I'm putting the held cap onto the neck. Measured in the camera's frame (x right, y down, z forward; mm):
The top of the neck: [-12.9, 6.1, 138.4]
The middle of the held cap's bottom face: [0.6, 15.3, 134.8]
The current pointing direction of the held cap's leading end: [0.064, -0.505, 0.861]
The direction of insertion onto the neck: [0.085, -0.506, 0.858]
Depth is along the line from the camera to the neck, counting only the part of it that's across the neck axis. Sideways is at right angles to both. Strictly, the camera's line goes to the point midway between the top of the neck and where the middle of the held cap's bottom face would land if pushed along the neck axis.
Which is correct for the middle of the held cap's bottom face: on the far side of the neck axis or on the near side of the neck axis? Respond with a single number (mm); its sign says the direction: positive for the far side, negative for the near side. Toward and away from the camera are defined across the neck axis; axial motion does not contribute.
+3.2
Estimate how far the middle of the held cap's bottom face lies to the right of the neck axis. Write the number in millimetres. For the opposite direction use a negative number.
+15.0
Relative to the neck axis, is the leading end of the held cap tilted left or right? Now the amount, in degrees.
left, 1°
